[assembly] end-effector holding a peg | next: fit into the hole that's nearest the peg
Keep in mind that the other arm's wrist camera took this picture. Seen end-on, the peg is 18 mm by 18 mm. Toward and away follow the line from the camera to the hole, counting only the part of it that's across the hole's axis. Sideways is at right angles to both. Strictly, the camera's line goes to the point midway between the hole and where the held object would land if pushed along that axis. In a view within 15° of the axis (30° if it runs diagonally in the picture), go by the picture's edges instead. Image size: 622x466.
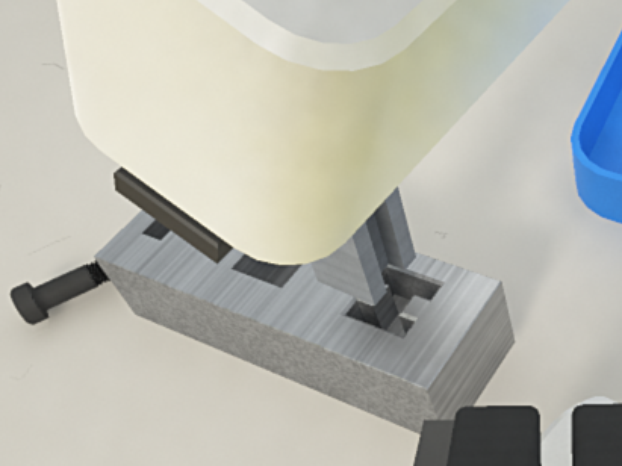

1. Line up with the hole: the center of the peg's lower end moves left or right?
right
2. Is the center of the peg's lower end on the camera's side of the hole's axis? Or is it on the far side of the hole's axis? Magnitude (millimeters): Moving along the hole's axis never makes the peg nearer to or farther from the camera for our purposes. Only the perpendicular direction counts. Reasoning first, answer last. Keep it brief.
Tip at x=368, y=272, hole at x=392, y=298
Gap along the axis ≈ 8.0 mm
Pushed straight in, it lands at x=375, y=291
Its miss has a component of 11.7 px away from the camera
Scale that way ≈ 2.82 px/mm
Offset = 11.7 / 2.82 = 4.1 mm
So: 4.1 mm to the far side
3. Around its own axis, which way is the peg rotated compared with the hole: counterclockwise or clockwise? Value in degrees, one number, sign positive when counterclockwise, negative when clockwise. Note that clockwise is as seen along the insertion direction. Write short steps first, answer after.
Across its tip, its midline runs from x=349, y=293 to x=386, y=251
Matched to the hole, that would run from x=350, y=293 to x=385, y=251
So it's rolled about 2° clockwise
So: -2
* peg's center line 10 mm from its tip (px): x=359, y=245
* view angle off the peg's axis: 43°
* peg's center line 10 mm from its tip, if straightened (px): x=358, y=245
